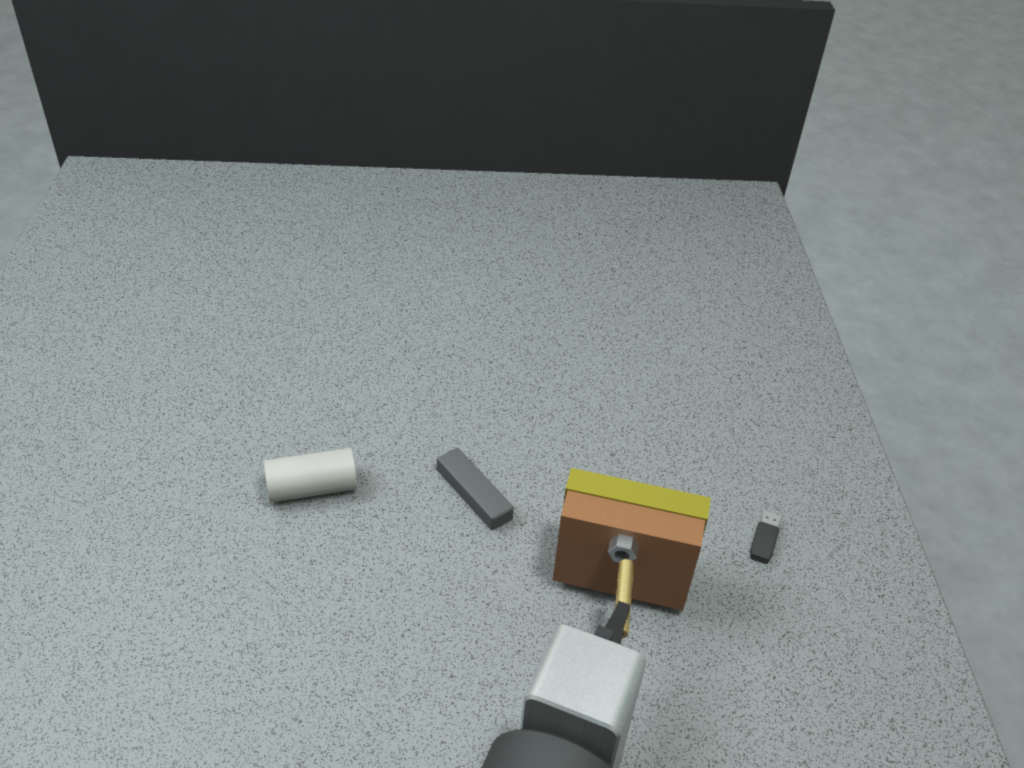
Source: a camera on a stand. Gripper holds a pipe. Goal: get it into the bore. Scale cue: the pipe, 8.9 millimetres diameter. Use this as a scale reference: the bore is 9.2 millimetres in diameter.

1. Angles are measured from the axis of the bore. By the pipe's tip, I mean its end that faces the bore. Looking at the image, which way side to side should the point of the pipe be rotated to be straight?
Right
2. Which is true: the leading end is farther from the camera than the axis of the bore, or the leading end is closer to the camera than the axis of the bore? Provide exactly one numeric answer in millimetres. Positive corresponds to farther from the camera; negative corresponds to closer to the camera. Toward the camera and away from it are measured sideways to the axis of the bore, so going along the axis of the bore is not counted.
-1
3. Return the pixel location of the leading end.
(626, 564)
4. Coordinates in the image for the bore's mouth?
(621, 555)
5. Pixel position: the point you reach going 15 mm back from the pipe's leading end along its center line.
(624, 584)
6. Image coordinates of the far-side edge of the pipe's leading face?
(625, 568)
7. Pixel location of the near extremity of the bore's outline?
(622, 550)
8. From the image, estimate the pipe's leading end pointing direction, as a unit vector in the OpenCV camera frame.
[0.15, -0.66, 0.73]
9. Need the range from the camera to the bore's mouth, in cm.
62.0 cm
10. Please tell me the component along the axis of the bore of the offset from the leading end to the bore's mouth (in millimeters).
7
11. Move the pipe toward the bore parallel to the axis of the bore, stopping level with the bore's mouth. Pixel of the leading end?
(628, 555)
